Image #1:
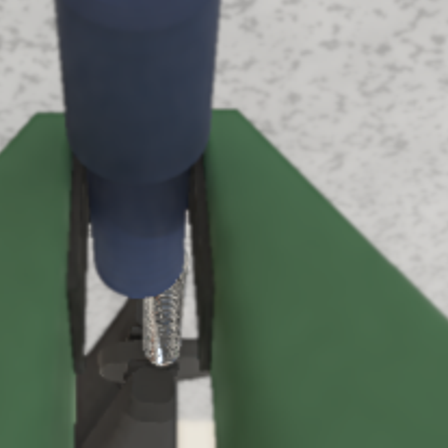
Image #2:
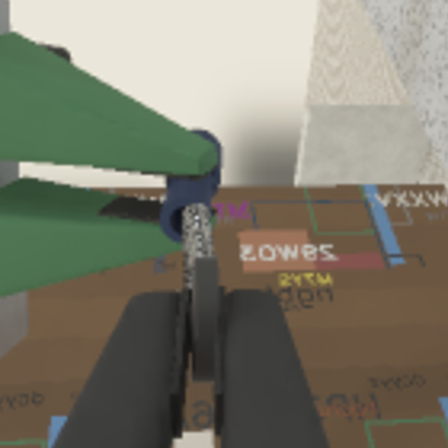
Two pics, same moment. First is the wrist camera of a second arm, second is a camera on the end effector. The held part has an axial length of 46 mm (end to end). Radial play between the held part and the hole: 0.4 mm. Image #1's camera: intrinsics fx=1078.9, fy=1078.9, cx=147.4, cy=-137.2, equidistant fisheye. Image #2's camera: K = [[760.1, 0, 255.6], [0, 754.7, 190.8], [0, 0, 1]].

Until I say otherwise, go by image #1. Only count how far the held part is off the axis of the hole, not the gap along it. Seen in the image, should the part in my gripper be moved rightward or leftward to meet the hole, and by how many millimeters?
Leftward, 3.1 mm
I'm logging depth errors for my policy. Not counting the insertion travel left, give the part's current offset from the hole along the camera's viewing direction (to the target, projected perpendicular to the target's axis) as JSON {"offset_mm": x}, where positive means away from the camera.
{"offset_mm": 2.4}
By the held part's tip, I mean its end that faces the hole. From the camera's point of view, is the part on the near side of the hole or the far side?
The far side.
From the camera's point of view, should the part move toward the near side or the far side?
Toward the near side.
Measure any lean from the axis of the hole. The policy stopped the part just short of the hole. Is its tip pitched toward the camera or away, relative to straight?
Its tip is pitched toward the camera.
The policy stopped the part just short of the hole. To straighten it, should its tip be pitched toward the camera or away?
Its tip should be pitched away from the camera.
